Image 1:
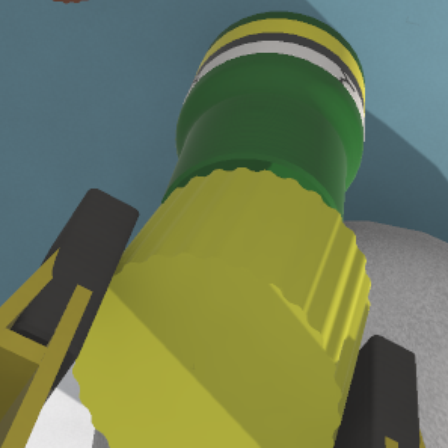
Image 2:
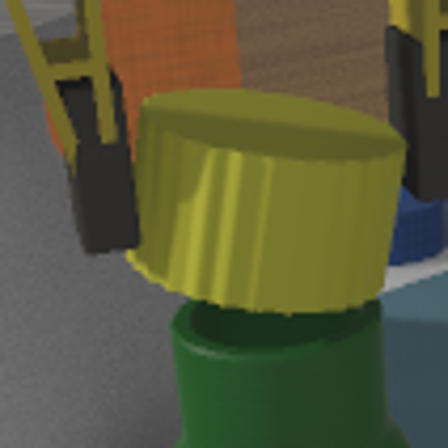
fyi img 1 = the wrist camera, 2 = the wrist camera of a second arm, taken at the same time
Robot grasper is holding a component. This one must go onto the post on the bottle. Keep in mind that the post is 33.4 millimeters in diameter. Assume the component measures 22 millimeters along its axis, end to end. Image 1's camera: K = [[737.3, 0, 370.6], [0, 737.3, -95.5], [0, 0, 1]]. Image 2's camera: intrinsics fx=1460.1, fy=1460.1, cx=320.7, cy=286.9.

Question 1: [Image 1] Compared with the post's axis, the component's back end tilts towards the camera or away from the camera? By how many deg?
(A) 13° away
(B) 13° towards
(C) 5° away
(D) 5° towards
D

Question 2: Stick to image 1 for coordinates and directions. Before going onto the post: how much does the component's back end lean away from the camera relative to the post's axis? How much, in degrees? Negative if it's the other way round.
-5

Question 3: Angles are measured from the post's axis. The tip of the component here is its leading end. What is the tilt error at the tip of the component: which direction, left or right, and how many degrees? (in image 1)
Right, 11°

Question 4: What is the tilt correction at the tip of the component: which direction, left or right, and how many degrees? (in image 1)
Left, 11°

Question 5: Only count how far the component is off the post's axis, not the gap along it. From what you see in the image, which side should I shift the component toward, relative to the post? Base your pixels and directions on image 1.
The left

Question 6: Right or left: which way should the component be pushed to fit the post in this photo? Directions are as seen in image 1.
It should be pushed to the left.
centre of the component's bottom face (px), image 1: (254, 276)
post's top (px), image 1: (249, 233)
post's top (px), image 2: (275, 311)
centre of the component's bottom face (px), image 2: (255, 263)
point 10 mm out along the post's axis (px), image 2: (270, 252)
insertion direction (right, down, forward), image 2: [0.07, 0.92, 0.38]
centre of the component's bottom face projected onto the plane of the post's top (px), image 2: (260, 315)
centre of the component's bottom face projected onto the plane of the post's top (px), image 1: (262, 238)

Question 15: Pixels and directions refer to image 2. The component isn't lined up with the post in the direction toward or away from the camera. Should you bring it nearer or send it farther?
Farther

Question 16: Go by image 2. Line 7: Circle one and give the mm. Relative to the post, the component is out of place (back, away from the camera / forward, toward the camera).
Forward, toward the camera, 1 mm
